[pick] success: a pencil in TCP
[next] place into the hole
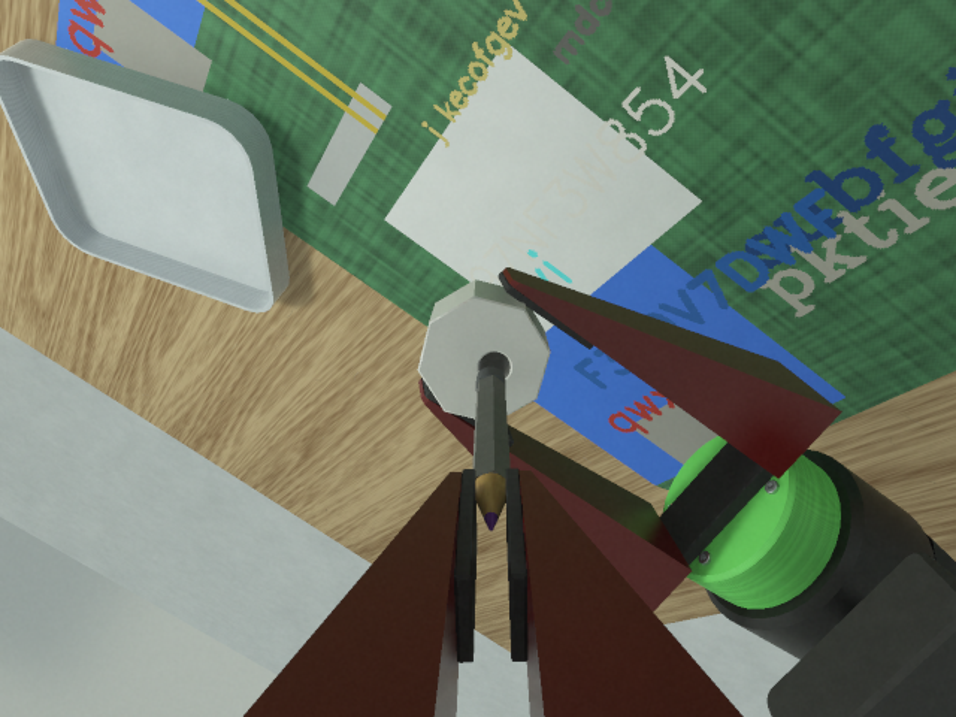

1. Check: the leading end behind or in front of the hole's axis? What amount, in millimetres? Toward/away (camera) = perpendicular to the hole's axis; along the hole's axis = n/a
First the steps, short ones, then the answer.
Leading end at (490, 379), hole at (494, 367)
Gap along the axis ≈ 5.6 mm
Pushed straight in, it lands at (490, 373)
Its miss has a component of 5.7 px away from the viewer
Scale that way ≈ 3.29 px/mm
Offset = 5.7 / 3.29 = 1.7 mm
Final answer: Behind, 1.7 mm
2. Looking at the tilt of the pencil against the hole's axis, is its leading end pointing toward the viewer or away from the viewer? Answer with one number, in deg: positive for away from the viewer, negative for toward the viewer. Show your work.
If it were straight, the pencil would be seen about 19° from end-on
It's seen about 17° from end-on
Its tail end leans 19 - 17 = 2° toward the viewer, so its leading end points away from the viewer
Final answer: 2
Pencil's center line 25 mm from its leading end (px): (490, 408)
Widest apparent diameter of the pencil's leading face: 22 px
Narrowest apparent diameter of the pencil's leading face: 21 px
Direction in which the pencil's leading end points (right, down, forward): [0.00, -0.26, 0.97]
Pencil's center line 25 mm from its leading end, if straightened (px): (490, 411)
